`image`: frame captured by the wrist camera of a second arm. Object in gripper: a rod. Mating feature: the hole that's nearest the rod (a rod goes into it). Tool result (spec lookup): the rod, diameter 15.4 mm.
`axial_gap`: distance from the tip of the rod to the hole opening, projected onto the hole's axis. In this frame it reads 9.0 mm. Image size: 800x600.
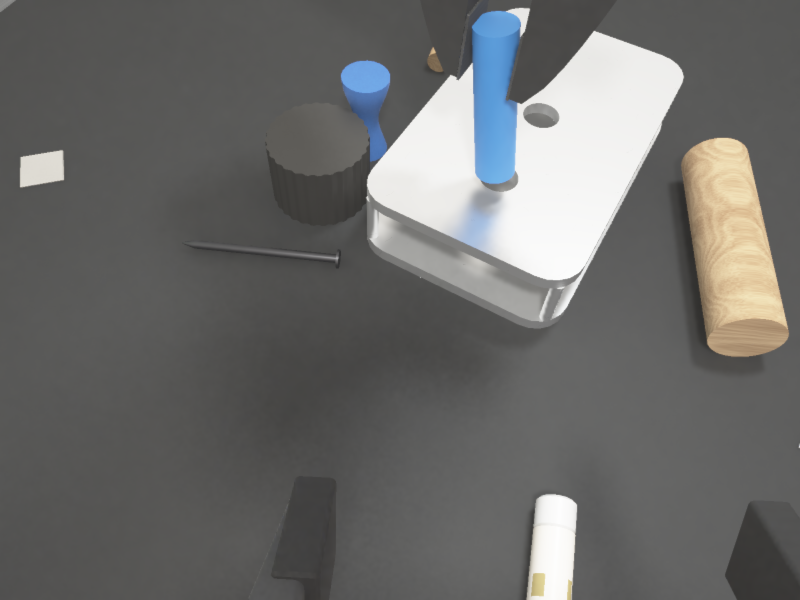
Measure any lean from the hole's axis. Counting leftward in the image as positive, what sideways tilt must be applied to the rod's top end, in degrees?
-9°
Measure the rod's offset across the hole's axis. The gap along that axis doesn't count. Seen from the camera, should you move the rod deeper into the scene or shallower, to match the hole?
Deeper
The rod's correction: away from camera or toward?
Away from the camera.
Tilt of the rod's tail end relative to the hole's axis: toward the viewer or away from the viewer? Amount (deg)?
3° away
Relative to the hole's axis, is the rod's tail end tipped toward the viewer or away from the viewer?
away
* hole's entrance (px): (499, 177)
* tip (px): (494, 170)
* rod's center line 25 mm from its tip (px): (495, 116)
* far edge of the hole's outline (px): (502, 163)
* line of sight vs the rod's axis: 49°
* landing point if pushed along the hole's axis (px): (491, 186)
